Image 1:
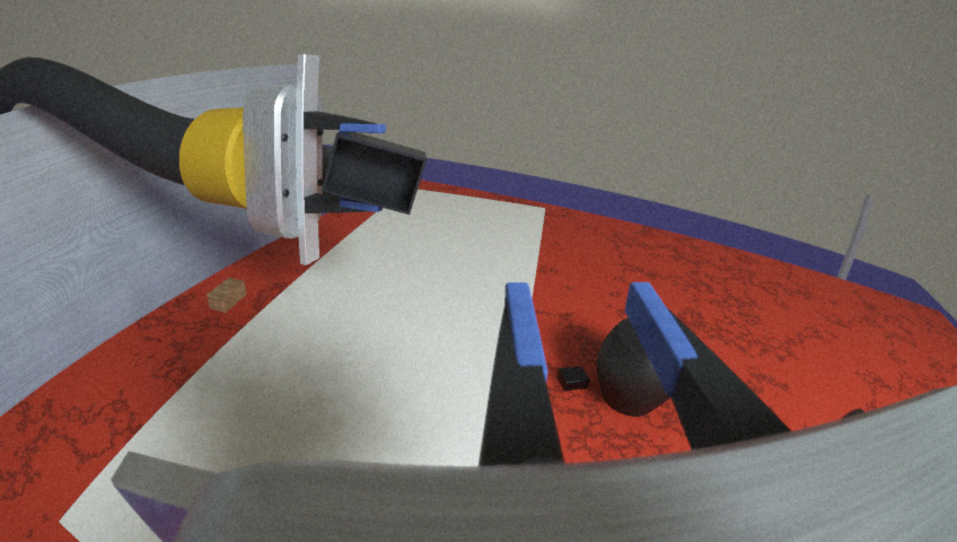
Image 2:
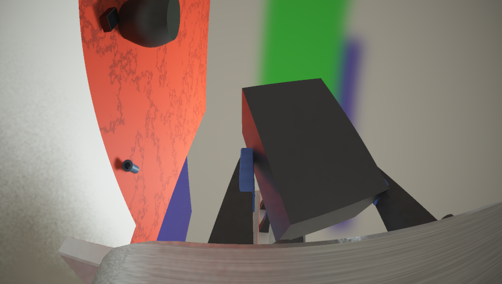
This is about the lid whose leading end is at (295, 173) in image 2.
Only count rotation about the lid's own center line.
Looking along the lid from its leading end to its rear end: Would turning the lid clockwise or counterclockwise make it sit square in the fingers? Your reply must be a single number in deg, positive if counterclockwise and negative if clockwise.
15
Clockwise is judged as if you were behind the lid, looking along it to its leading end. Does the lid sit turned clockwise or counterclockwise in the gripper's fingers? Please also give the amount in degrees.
counterclockwise, 15°
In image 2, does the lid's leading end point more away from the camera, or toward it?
away
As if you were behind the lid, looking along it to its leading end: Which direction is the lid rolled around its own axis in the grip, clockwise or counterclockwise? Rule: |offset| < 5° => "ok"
counterclockwise
